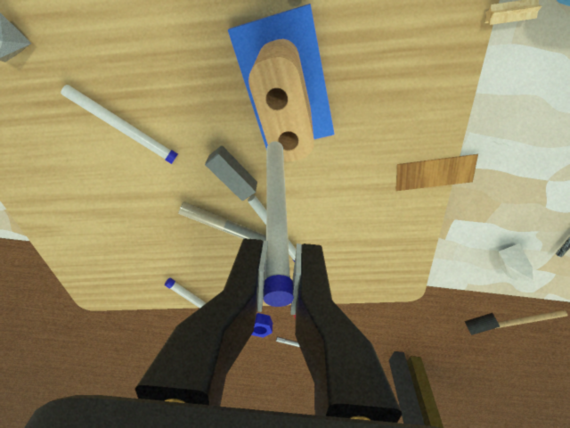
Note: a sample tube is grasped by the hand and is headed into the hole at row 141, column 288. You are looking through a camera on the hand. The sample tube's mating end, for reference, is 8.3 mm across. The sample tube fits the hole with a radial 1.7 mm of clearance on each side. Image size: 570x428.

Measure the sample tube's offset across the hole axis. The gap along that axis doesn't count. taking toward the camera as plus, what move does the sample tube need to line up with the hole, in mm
-5.2 mm
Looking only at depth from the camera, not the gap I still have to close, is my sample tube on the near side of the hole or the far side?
It's on the near side.
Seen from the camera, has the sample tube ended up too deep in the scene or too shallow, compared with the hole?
Too shallow
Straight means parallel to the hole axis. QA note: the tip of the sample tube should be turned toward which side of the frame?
Right
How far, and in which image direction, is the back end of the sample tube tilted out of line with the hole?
4° to the right
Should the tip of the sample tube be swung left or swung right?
It should be swung right.
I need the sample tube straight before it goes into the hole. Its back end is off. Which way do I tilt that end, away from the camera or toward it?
Toward the camera.
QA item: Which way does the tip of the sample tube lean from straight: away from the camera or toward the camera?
The tip leans 8° toward the camera.
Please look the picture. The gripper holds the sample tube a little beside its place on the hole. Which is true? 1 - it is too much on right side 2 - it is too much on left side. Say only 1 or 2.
2
